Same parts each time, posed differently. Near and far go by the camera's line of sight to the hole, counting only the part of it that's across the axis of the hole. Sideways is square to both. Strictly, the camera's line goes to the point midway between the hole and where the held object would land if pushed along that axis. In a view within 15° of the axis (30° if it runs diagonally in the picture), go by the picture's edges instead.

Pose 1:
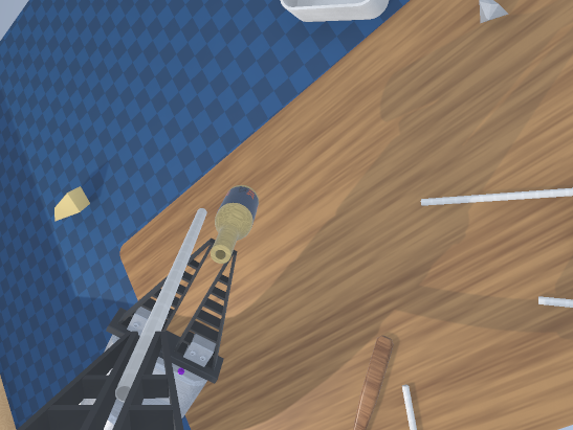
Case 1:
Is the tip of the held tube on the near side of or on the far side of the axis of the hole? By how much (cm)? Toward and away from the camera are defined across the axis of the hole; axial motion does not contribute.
2.05 cm to the near side
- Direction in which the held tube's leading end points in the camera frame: [0.00, -0.29, 0.96]

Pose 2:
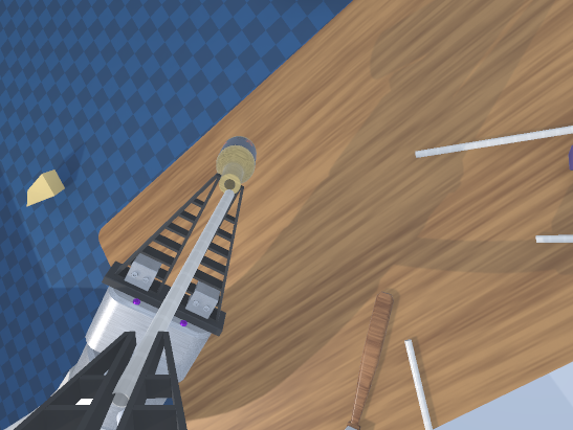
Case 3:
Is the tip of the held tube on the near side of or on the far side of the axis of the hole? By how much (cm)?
0.40 cm to the far side
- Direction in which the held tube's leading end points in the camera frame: [0.11, -0.38, 0.92]

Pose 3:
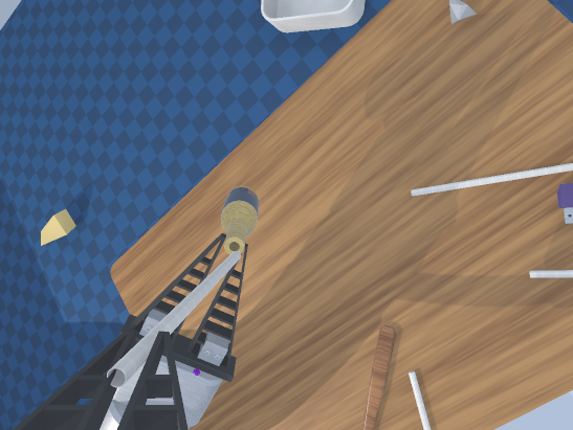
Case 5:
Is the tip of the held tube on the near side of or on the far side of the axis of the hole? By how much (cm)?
0.05 cm to the near side
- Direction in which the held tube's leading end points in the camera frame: [0.14, -0.10, 0.99]
